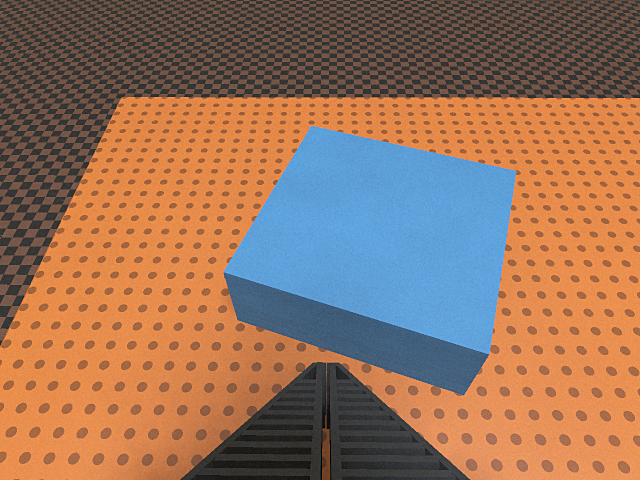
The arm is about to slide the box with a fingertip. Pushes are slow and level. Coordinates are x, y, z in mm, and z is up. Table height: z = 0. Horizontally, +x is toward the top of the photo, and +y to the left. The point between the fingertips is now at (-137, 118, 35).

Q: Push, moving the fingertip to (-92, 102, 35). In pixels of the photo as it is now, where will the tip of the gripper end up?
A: (362, 268)

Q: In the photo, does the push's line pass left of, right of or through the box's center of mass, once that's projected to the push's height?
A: Through it

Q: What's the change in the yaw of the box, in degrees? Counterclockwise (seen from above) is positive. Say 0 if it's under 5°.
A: 0

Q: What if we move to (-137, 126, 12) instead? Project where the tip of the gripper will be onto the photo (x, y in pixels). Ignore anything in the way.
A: (306, 396)

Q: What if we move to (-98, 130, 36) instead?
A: (295, 278)
